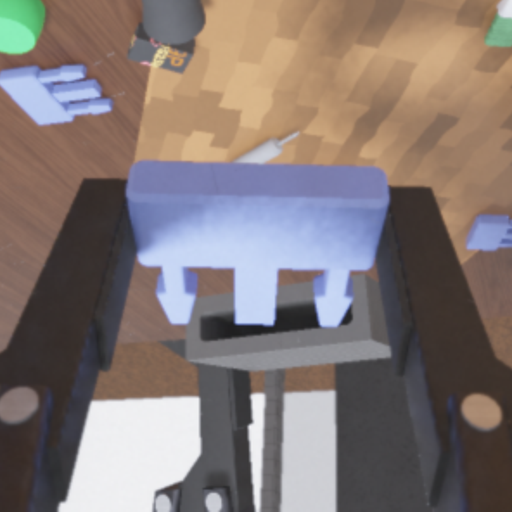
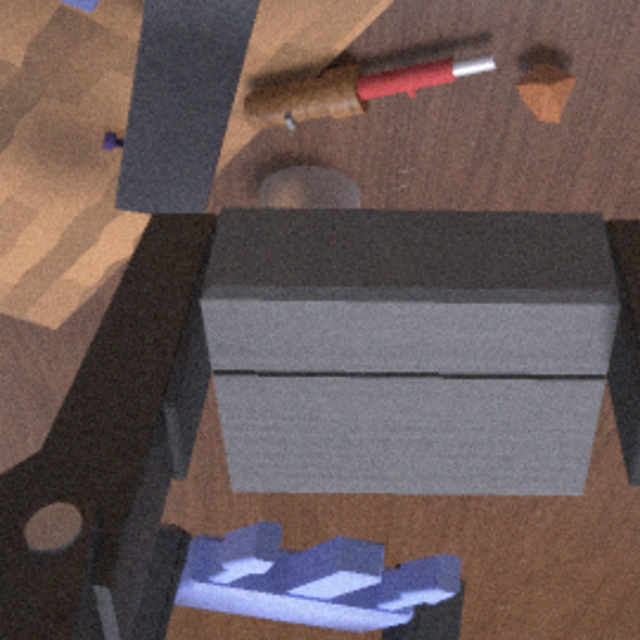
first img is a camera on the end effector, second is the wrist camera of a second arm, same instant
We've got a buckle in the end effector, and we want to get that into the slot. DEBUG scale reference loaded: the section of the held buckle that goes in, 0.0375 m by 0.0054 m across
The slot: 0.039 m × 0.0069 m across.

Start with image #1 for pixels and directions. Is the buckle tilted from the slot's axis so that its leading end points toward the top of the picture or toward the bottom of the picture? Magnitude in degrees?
26 deg down
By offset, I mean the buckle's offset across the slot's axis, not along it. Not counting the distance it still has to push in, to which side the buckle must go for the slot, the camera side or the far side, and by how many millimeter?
To the far side, 7 mm.
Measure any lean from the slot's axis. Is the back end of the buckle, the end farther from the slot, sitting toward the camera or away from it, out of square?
Toward the camera
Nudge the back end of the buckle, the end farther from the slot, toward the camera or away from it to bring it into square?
Away from it
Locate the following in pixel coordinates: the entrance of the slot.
(273, 318)
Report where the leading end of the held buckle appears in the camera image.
(254, 312)
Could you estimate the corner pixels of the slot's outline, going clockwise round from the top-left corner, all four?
(199, 313), (350, 292), (353, 324), (199, 342)
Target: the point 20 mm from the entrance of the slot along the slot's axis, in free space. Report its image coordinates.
(235, 306)
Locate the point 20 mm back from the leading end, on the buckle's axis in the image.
(256, 260)
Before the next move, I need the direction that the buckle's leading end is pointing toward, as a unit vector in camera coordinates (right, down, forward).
[-0.05, 0.69, 0.72]
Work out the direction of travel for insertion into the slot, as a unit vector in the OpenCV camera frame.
[0.38, 0.38, 0.84]
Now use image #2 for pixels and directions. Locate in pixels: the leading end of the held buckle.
(361, 558)
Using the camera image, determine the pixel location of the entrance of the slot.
(408, 444)
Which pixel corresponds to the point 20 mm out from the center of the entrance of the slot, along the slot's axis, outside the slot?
(407, 522)
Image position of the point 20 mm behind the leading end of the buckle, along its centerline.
(314, 575)
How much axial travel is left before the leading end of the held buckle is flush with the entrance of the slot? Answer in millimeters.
25 mm
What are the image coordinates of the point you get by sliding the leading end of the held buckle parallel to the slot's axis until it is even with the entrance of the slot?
(358, 462)
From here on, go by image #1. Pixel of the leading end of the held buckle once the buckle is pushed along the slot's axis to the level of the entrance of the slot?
(300, 327)
